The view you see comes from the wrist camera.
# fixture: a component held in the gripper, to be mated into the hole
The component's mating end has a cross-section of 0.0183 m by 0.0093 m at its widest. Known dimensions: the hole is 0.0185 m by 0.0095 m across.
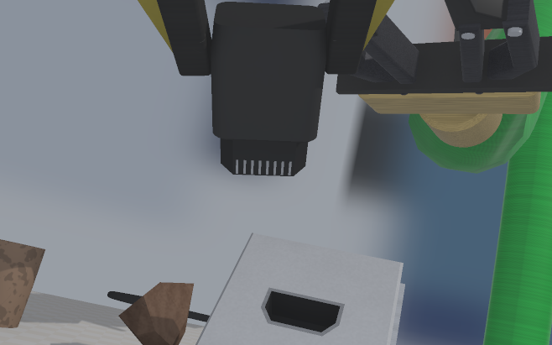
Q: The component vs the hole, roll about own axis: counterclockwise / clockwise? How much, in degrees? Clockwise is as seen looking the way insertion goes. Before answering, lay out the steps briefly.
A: Across its tip, its midline runs from x=220, y=161 to x=305, y=164
Matched to the hole, that would run from x=223, y=154 to x=303, y=172
So it's rolled about 18° counterclockwise
Answer: 18° counterclockwise
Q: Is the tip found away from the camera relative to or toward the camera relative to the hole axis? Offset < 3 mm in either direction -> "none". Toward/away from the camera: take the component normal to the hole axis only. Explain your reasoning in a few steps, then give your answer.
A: Tip at x=263, y=163, hole at x=300, y=312
Gap along the axis ≈ 41.2 mm
Pushed straight in, it lands at x=266, y=292
Its miss has a component of 19.5 px away from the camera
Scale that way ≈ 2.96 px/mm
Offset = 19.5 / 2.96 = 6.6 mm
Answer: away
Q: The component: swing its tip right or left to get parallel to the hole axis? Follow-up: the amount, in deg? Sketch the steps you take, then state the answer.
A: Tip at x=263, y=163
30 mm back along its center line: x=269, y=29
If it were straight, that would be at x=259, y=26
The difference has a component of 10.0 px right
At about 5.51 px/mm, that's 10.0 / 5.51 = 1.8 mm
Its rear end leans asin(1.8 / 30) = 3° that way, so its tip points left
Answer: 3° right
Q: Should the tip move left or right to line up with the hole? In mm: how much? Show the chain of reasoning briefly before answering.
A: Tip at x=263, y=163, hole at x=300, y=312
Gap along the axis ≈ 41.2 mm
Pushed straight in, it lands at x=266, y=292
Its miss has a component of 34.3 px left
Scale that way ≈ 3.86 px/mm
Offset = 34.3 / 3.86 = 8.9 mm
Answer: 8.9 mm right
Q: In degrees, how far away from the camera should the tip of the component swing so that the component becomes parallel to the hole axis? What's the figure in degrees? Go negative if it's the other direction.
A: -2
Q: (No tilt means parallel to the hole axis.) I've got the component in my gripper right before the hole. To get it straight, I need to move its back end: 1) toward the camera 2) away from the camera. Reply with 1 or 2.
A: 2
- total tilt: 4°
